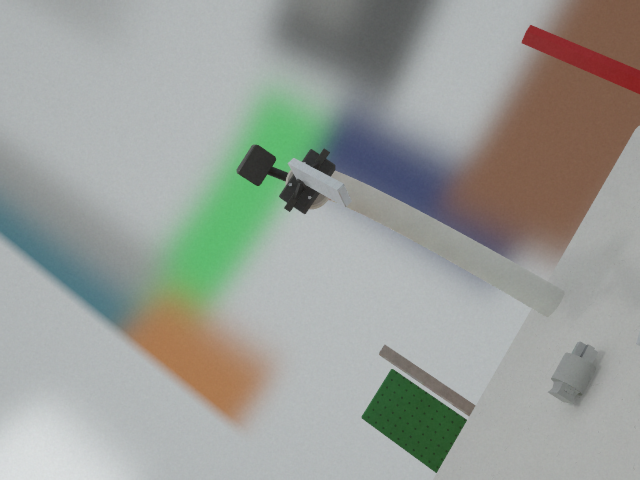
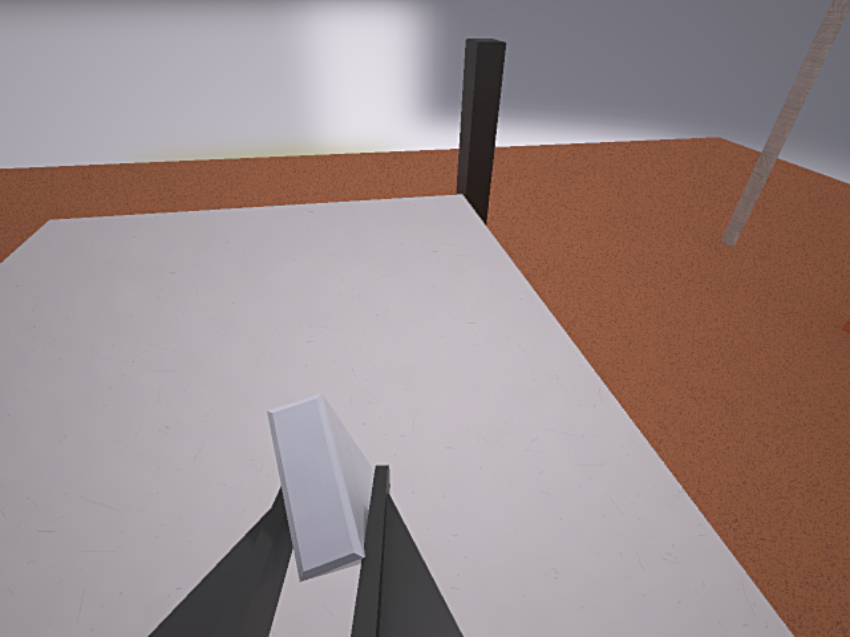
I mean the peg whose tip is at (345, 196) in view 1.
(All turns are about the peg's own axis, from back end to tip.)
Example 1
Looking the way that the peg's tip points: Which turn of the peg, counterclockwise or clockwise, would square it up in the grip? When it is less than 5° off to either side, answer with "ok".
clockwise
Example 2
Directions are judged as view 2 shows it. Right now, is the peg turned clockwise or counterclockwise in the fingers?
counterclockwise
